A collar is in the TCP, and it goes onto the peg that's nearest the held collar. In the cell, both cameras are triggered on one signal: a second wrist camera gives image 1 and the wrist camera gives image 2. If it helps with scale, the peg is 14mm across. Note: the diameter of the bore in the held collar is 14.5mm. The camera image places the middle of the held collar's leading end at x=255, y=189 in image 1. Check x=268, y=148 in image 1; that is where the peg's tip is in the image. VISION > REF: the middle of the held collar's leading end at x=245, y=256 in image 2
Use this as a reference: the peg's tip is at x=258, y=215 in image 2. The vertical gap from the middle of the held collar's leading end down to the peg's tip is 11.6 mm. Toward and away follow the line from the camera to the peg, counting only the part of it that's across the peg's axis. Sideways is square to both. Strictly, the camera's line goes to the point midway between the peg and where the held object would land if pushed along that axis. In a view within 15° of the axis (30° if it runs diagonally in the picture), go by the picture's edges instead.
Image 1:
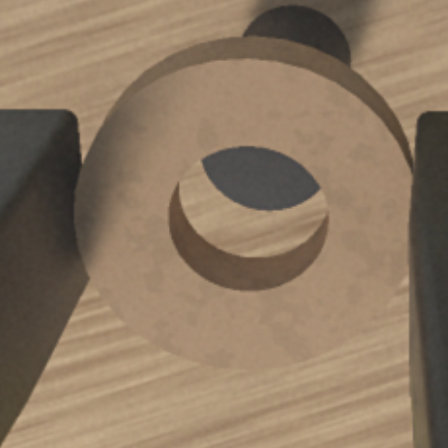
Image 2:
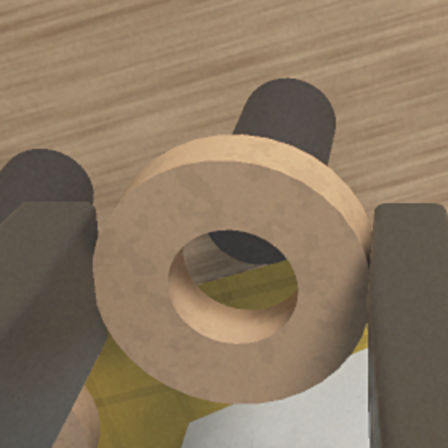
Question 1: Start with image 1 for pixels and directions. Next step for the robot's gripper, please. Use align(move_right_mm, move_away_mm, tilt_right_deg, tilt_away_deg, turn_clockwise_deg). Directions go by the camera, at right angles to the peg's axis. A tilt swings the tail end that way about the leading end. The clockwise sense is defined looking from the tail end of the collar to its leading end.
align(0.0, -0.1, -2, 0, 0)
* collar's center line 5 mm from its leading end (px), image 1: x=251, y=208
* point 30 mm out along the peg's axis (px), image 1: x=233, y=265
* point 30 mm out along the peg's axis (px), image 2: x=219, y=335
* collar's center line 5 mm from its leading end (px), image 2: x=238, y=275
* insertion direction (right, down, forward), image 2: [-0.07, -0.42, 0.91]
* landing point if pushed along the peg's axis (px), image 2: x=259, y=215
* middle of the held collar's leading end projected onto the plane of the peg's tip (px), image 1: x=267, y=149
